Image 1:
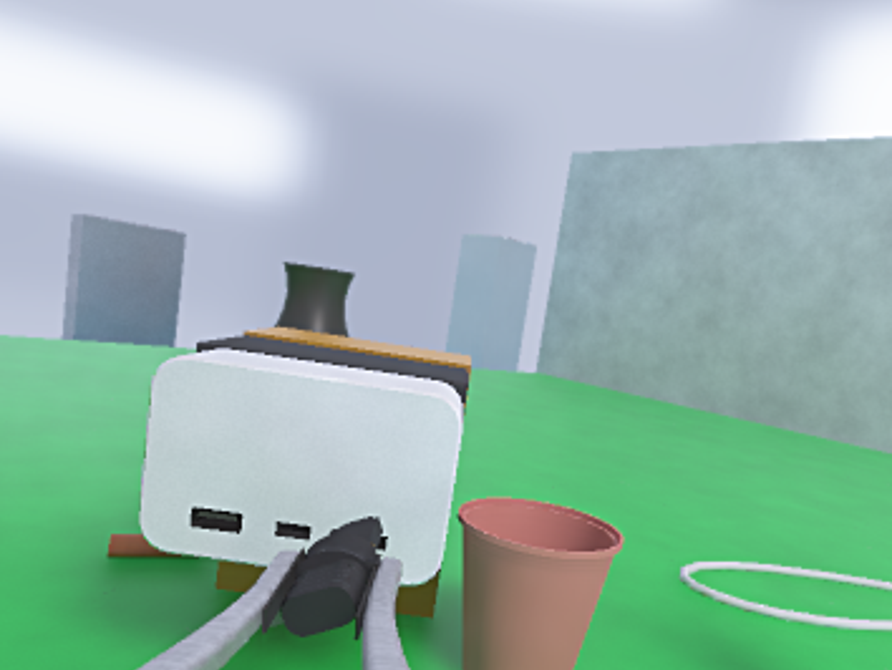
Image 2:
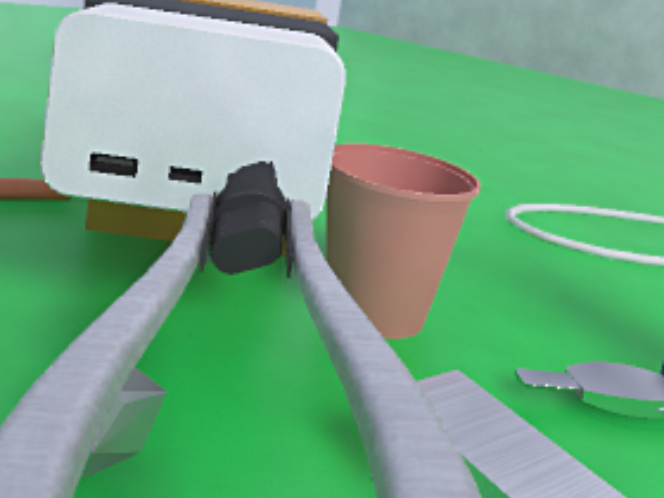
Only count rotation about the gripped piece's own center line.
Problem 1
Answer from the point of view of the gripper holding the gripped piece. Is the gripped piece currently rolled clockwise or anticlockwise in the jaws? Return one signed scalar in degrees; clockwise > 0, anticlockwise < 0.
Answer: -21
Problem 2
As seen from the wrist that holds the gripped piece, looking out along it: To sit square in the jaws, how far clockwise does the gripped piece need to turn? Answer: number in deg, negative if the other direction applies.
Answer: 21
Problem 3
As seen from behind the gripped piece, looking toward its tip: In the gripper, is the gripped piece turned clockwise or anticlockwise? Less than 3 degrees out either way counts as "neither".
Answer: Anticlockwise
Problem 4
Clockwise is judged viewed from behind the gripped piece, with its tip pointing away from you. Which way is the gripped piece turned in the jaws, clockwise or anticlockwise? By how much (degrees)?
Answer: 21 degrees anticlockwise
